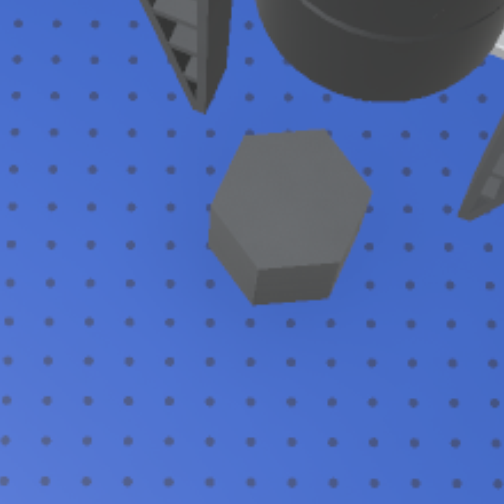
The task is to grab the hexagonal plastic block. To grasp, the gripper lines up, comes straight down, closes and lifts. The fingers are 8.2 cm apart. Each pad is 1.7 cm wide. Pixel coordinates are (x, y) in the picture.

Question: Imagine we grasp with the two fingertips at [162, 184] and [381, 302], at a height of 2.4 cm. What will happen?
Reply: It's held firmly, and lifts cleanly.
